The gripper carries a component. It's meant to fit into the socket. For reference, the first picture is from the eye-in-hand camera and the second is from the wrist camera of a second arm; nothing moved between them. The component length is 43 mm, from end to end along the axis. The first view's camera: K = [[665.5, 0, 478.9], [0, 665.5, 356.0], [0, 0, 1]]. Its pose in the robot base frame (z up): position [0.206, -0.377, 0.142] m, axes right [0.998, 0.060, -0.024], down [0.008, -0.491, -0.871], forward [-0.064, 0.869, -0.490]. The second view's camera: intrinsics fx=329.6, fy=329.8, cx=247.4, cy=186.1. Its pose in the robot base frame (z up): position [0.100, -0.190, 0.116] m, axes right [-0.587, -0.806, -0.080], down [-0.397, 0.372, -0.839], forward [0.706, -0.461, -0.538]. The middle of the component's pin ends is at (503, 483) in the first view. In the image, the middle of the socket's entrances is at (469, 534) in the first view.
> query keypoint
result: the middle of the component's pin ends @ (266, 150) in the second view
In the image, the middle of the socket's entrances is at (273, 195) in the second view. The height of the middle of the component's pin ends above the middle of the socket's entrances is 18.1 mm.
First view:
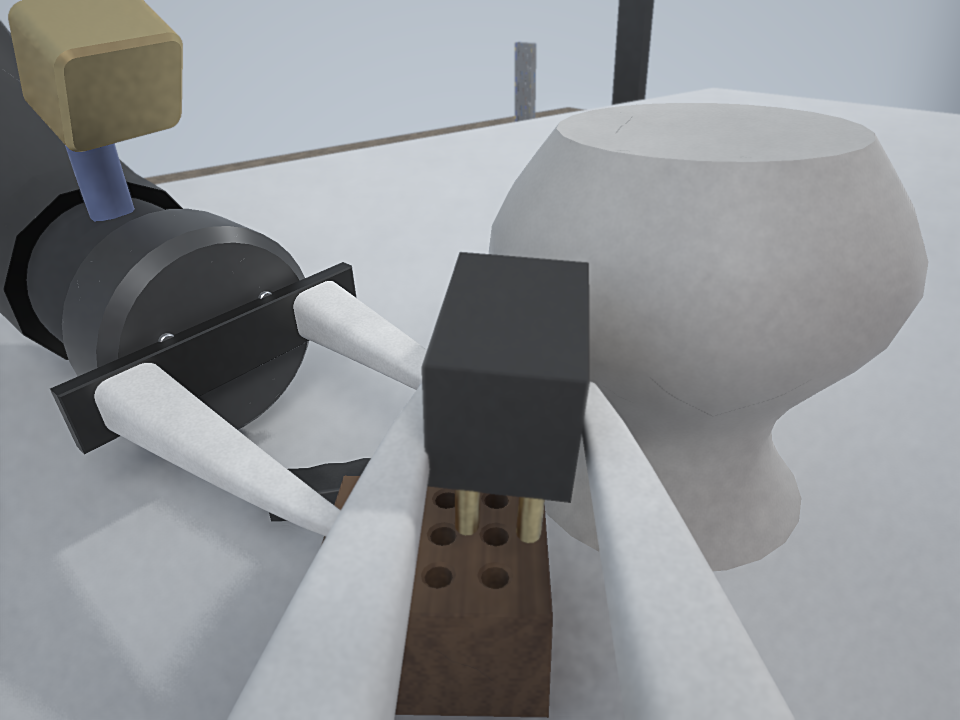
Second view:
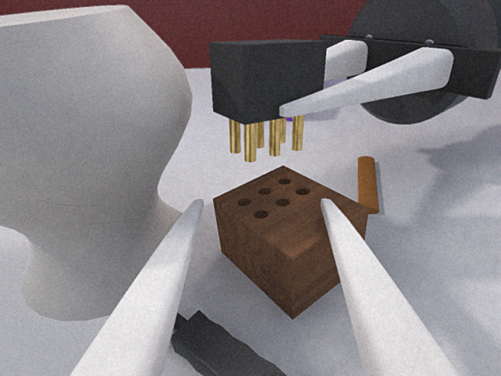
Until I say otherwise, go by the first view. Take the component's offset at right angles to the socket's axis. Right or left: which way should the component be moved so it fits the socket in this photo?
left
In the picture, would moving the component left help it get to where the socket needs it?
Yes
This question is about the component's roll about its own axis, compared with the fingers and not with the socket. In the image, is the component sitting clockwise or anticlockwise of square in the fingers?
clockwise
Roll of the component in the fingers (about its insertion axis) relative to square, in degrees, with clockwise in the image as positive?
5.6°
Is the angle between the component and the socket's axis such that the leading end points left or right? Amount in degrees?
Left, 2.7°
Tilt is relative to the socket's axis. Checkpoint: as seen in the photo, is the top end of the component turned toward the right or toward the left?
right
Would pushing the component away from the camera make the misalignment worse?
No
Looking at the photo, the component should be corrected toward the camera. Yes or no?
No
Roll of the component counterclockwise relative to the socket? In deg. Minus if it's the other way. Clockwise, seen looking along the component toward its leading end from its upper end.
-5.4
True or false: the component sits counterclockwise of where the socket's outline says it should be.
False.
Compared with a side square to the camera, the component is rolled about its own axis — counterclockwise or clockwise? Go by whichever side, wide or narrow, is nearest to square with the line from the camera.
Clockwise
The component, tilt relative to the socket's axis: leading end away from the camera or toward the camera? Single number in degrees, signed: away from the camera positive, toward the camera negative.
7.3
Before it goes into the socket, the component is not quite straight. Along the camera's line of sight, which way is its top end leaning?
Toward the camera
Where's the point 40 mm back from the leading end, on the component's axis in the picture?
(514, 323)
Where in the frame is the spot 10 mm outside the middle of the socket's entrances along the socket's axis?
(468, 500)
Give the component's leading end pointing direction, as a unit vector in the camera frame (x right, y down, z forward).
[-0.02, 0.80, 0.60]
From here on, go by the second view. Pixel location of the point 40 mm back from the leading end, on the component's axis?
(267, 51)
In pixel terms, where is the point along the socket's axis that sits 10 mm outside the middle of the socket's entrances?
(272, 176)
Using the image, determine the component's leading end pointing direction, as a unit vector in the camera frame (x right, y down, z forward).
[0.01, 0.90, 0.44]
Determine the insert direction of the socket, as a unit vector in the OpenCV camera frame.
[0.08, 0.84, 0.54]
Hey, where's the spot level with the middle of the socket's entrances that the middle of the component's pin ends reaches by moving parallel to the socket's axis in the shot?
(268, 185)
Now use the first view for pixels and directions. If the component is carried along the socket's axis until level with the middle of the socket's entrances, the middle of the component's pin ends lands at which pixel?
(504, 546)
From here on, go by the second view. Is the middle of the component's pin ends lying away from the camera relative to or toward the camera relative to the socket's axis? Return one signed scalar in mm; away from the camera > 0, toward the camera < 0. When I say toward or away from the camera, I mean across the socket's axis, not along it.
9
